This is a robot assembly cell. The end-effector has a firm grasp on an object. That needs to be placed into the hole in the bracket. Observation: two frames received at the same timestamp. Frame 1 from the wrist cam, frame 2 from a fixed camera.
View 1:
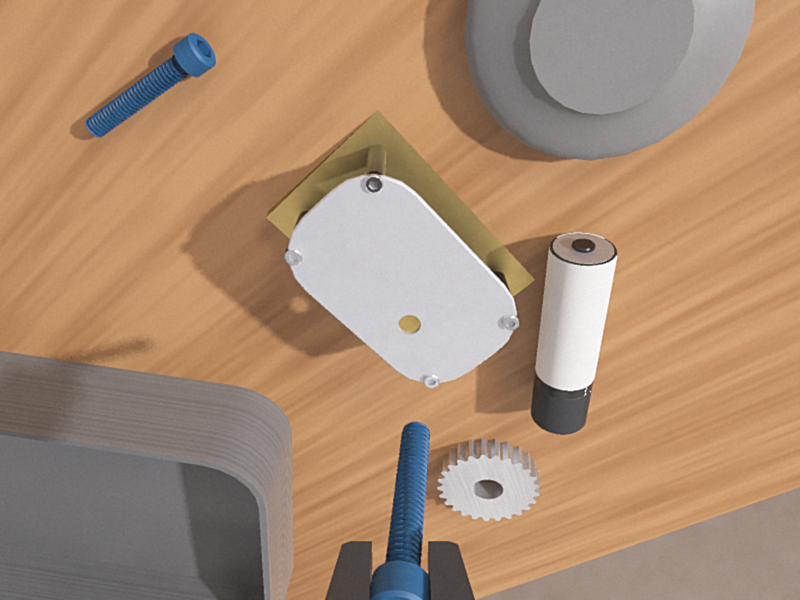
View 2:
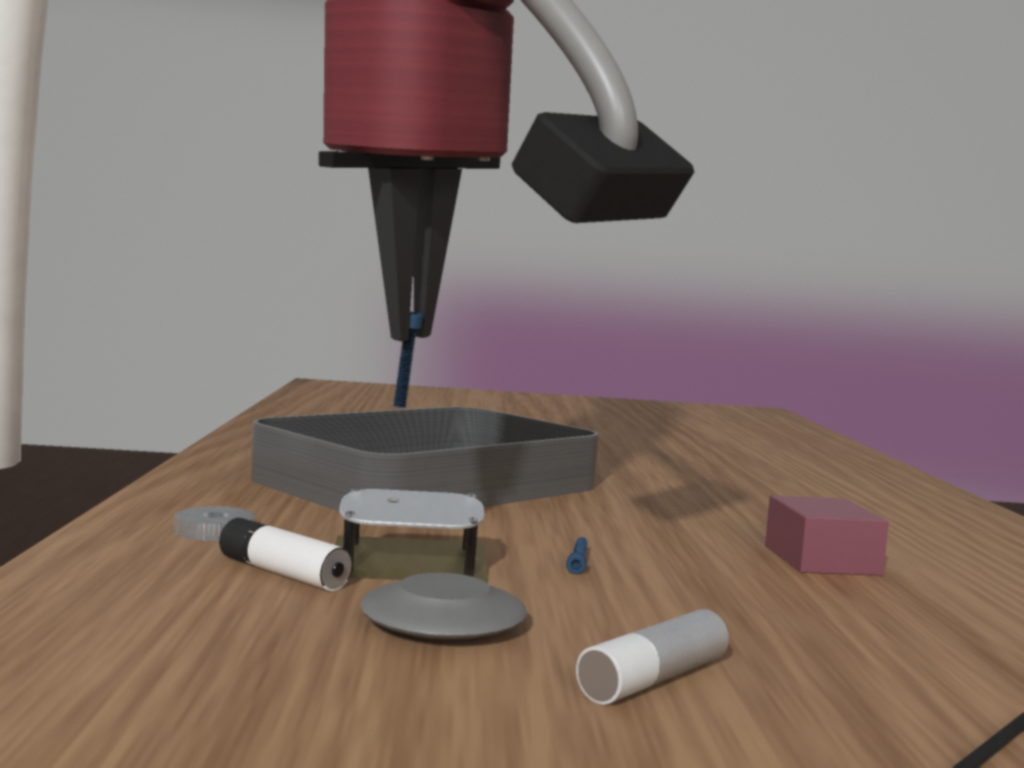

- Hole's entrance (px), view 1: x=409, y=324
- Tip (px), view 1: x=416, y=431
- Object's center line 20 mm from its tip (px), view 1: x=408, y=504
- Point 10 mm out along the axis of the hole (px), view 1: x=410, y=345
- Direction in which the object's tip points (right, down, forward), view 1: [0.09, -0.46, 0.88]
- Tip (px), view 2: x=399, y=406
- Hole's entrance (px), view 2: x=393, y=500
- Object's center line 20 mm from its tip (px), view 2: x=405, y=362
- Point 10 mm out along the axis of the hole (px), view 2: x=394, y=479
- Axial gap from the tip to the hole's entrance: 44.6 mm
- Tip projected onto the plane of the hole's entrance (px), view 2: x=394, y=501
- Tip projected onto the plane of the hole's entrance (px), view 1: x=411, y=321
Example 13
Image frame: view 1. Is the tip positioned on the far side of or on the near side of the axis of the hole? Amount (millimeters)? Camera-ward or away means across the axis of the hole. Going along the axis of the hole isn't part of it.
1.1 mm to the near side
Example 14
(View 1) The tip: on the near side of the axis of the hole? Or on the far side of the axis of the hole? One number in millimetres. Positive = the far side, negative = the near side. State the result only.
-1.1
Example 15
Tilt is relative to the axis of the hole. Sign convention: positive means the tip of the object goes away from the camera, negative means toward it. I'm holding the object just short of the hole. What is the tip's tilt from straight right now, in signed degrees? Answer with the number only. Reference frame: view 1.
2
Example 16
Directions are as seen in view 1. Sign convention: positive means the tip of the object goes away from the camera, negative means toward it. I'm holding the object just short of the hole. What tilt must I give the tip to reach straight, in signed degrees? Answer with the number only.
-2
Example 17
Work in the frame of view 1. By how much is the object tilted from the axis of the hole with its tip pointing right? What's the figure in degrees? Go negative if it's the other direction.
+5
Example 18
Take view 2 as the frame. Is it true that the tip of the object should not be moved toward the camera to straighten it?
Yes
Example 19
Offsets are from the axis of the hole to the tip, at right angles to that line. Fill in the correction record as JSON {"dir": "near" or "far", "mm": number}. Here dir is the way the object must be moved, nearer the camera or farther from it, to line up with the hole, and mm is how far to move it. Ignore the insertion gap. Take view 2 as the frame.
{"dir": "far", "mm": 1.3}
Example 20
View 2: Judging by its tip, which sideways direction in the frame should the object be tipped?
Right
